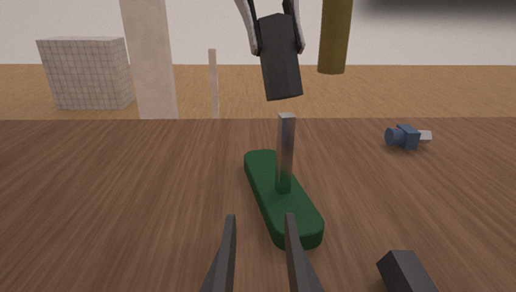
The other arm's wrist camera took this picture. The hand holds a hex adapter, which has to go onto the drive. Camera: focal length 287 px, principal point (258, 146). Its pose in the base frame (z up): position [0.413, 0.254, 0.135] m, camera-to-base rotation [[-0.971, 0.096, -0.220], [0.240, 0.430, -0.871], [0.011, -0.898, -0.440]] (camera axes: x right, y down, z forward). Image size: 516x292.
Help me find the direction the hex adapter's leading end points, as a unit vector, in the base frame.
[-0.08, 0.39, -0.92]

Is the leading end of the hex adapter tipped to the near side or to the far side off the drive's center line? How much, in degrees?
Near side, 20 deg

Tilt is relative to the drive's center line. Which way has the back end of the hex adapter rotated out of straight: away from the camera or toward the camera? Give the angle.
Away from the camera, 20°

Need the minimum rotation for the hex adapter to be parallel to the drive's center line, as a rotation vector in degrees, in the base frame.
[-23, -5, 0]

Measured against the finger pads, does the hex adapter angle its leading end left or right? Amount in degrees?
Right, 5 deg

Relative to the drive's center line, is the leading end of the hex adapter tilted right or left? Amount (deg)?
Right, 12 deg

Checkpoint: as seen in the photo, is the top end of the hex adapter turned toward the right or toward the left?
left
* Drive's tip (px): (286, 114)
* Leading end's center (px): (284, 98)
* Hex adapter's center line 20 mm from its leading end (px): (279, 65)
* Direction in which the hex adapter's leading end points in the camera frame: [0.16, 0.98, 0.09]
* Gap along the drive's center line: 11.3 mm
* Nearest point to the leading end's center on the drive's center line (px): (287, 97)
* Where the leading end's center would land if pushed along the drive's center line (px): (283, 115)
